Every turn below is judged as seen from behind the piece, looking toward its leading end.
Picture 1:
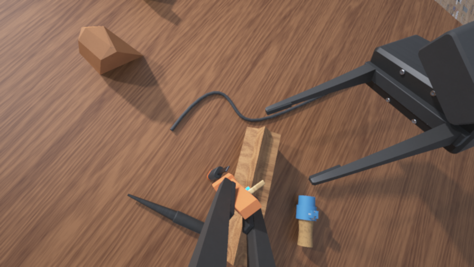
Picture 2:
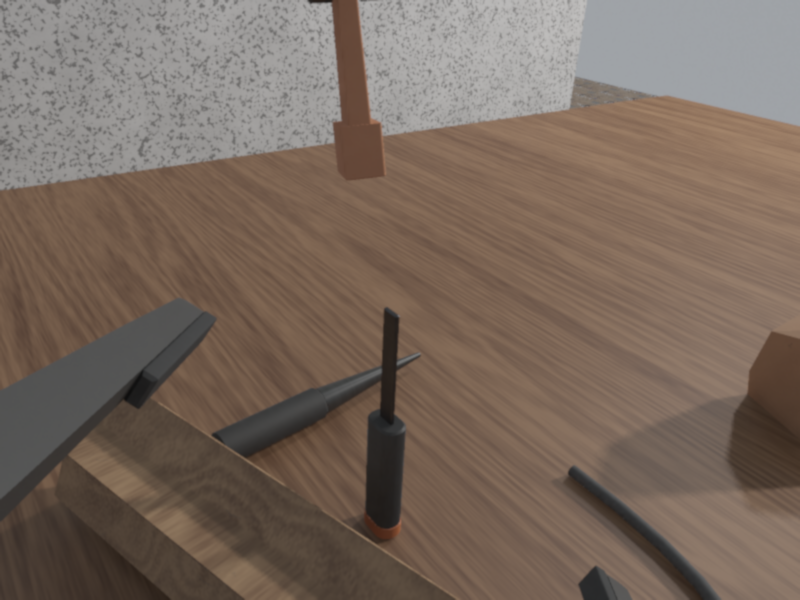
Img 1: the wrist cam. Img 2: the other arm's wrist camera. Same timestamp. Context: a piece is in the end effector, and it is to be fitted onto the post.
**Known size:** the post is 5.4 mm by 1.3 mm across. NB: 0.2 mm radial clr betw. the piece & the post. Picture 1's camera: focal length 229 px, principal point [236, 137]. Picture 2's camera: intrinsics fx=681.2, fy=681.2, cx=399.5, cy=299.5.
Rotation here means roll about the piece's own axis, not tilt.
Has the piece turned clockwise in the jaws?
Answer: yes
